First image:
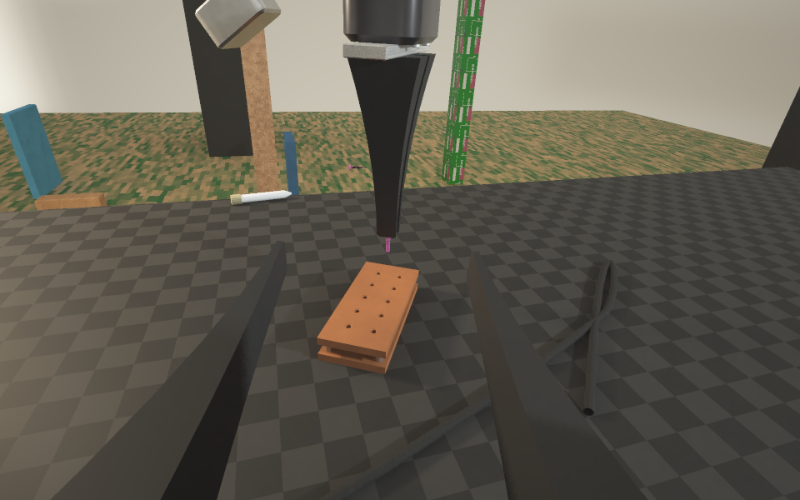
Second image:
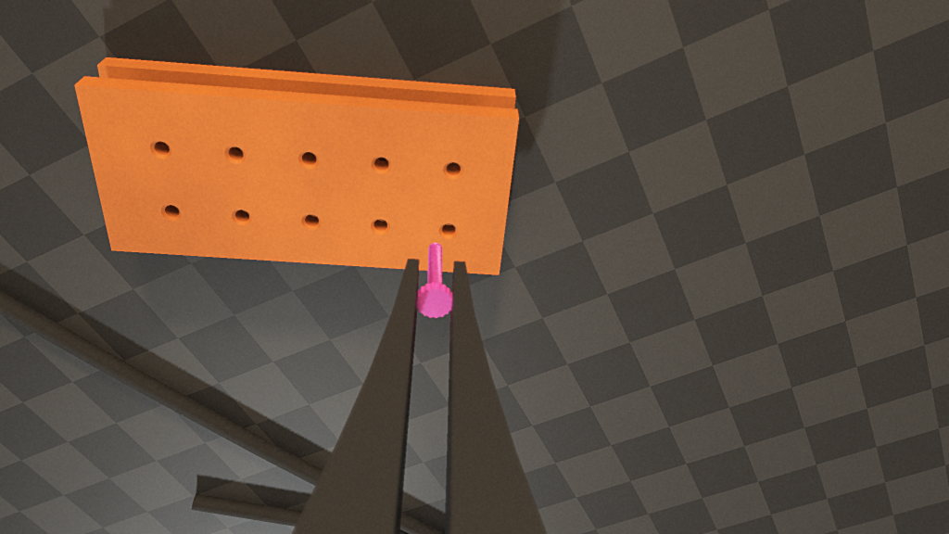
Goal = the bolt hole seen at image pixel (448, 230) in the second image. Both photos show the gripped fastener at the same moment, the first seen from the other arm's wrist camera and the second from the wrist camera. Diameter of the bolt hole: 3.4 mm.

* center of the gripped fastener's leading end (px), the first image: [387, 251]
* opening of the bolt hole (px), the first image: [399, 276]
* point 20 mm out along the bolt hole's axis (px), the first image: [400, 253]
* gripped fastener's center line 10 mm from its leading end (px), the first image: [388, 238]
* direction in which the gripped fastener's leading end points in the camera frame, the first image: [-0.05, 0.89, 0.45]
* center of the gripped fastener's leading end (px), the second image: [435, 248]
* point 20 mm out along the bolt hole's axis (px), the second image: [447, 278]
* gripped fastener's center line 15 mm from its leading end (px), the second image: [434, 289]
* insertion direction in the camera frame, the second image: [-0.01, -0.57, 0.82]
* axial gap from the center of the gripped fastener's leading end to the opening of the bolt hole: 22 mm
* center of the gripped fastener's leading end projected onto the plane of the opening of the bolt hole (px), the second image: [438, 197]
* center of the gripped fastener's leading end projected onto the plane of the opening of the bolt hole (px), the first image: [386, 276]
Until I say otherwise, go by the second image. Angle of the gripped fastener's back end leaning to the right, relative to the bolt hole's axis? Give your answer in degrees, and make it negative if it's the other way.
1
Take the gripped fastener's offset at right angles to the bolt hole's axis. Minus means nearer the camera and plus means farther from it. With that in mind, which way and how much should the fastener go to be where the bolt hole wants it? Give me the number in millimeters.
+9 mm
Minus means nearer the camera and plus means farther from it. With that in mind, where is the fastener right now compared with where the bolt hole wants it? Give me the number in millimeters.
-9 mm
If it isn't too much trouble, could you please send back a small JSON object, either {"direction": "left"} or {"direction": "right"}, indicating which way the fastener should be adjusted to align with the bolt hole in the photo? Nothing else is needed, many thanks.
{"direction": "right"}
